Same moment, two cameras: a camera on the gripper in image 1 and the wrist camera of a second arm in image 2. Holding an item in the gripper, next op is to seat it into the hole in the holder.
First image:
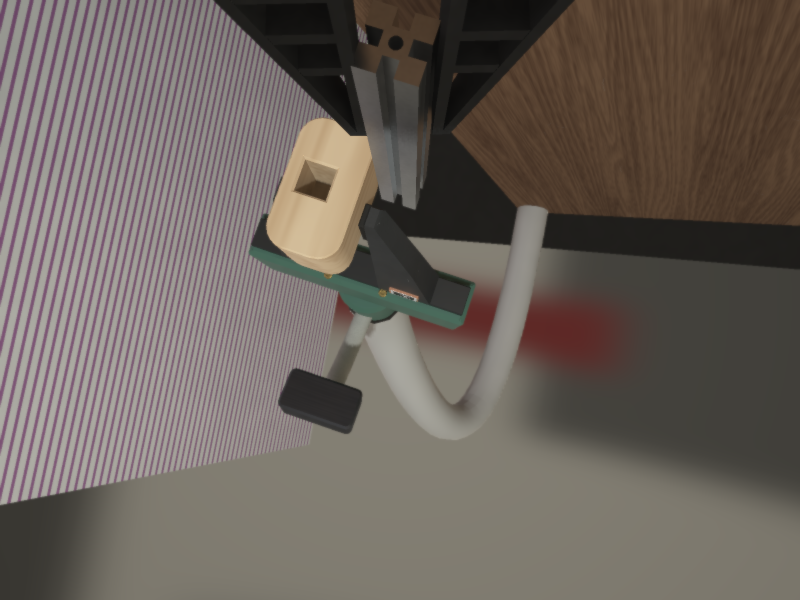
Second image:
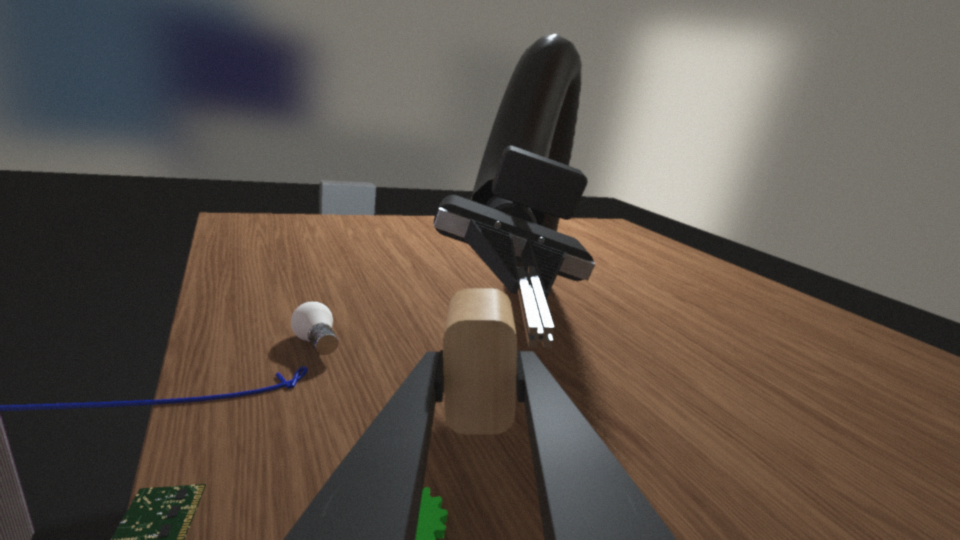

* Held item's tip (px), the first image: (403, 187)
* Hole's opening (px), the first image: (315, 179)
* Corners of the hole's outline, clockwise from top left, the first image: (304, 158), (336, 168), (325, 200), (293, 189)
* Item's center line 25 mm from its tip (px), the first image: (402, 157)
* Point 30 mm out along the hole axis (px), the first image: (293, 136)
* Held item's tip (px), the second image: (540, 337)
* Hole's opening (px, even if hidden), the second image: (474, 343)
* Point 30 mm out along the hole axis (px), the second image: (475, 313)
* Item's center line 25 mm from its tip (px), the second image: (534, 310)
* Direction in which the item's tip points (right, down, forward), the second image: [0.00, 0.36, -0.93]
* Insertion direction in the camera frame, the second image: [0.00, 0.31, -0.95]
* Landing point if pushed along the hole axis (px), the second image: (544, 349)
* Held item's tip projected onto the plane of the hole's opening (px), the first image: (404, 199)
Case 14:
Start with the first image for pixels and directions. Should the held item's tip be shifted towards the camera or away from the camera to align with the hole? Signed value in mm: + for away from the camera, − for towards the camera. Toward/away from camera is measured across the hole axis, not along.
13.5
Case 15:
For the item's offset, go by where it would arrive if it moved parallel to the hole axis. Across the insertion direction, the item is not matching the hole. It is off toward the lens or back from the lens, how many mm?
Toward the lens, 13.5 mm.
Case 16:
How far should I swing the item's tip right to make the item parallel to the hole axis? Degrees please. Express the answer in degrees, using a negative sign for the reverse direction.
-2
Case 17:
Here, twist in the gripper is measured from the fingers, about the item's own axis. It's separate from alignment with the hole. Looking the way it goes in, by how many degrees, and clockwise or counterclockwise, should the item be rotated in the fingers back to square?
It should be rotated 19° counterclockwise back to square.
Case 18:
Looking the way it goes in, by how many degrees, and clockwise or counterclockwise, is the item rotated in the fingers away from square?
It's rotated 19° clockwise away from square.
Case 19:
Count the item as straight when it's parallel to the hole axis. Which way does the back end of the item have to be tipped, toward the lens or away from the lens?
Away from the lens
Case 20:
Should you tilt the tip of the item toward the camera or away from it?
toward
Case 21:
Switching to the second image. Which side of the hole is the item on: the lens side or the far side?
the far side
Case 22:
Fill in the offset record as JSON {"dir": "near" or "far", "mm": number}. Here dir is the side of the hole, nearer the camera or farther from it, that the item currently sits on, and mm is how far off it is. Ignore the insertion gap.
{"dir": "far", "mm": 6.4}
